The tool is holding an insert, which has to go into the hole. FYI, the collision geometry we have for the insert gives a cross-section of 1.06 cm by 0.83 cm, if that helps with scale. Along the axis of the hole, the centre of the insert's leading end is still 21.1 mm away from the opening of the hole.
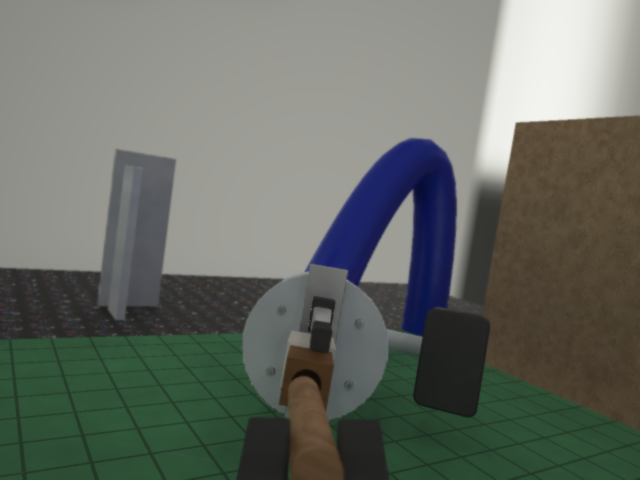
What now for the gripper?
Swing the insert's rear end 4° left and 2° toward the bottom of the picture, pivoting on its tip. Roll it 20° counterclockwise, as seen from its rear end. Move the insert 1 mm right and 3 mm toward the bottom of the picture. Then slide it straight in.
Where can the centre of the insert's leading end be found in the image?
x=303, y=392
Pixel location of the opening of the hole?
x=306, y=385
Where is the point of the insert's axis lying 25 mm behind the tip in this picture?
x=306, y=411
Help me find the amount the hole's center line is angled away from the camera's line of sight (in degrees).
14
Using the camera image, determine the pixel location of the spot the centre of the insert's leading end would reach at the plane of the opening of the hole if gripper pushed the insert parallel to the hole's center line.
x=304, y=377
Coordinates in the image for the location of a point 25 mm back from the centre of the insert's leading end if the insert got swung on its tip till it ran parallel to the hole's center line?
x=301, y=414
